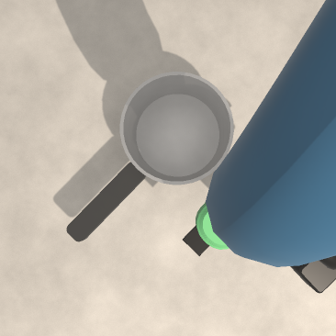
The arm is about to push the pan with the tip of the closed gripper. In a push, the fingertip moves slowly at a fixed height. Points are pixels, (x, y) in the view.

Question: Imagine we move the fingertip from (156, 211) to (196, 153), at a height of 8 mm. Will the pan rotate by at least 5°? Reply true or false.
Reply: true
